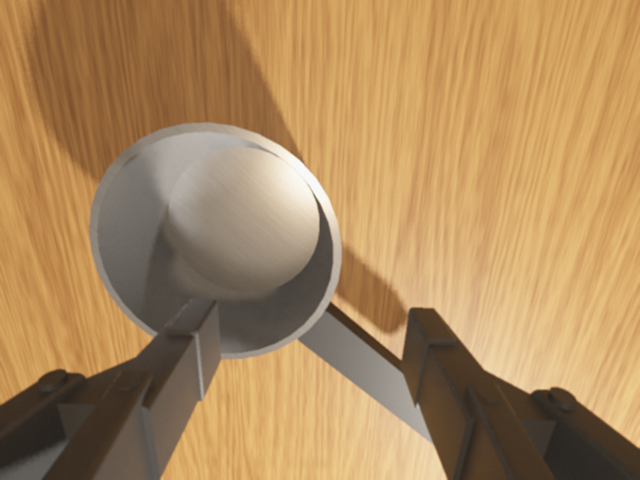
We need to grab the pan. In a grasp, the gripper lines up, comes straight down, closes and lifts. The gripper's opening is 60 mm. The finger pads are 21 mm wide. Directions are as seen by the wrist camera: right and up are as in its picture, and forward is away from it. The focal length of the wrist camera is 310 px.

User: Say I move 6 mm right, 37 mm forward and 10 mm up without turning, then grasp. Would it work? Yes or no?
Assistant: No

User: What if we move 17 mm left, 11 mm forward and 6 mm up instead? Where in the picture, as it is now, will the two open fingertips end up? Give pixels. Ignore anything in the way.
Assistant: (183, 305) and (349, 311)

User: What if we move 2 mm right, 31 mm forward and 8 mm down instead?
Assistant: (247, 328) and (388, 333)

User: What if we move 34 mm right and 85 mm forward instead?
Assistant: (322, 289) and (422, 293)

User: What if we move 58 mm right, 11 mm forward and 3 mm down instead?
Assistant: (390, 330) and (554, 337)

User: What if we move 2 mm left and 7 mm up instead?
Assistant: (212, 310) and (397, 317)

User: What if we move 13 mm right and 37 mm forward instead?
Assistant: (275, 306) and (410, 312)

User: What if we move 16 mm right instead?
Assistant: (270, 331) and (454, 338)

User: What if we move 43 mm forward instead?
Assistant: (249, 304) and (379, 308)
